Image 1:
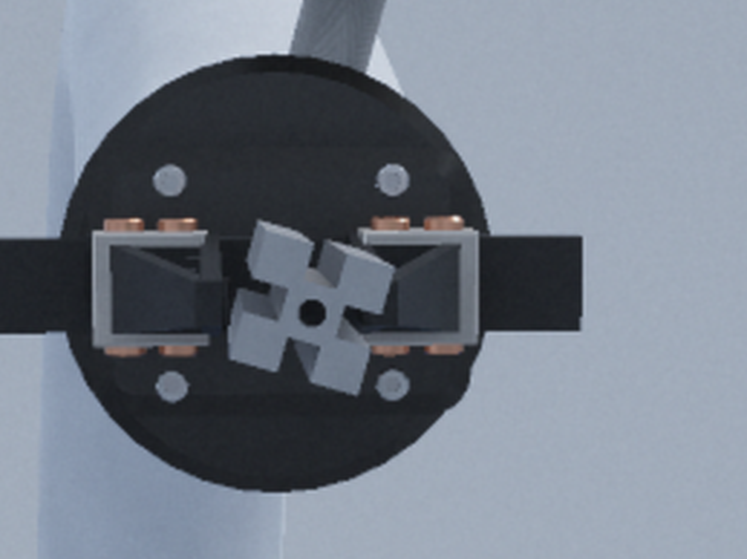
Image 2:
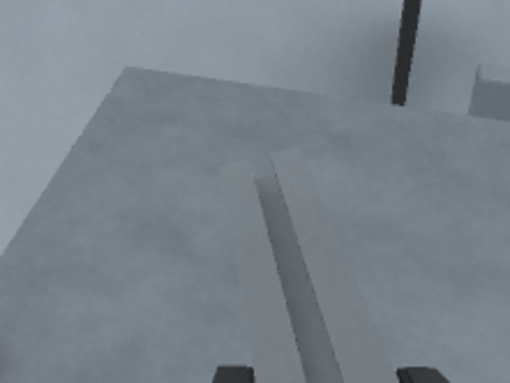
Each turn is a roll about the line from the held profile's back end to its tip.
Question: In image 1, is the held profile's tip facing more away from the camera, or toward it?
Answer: toward
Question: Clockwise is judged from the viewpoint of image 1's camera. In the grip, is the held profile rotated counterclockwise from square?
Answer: no
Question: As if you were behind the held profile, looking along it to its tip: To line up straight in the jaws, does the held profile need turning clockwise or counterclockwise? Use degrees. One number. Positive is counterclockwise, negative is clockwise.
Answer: -16.3
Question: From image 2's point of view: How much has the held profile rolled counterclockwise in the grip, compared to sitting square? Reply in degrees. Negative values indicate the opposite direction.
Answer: 16.3
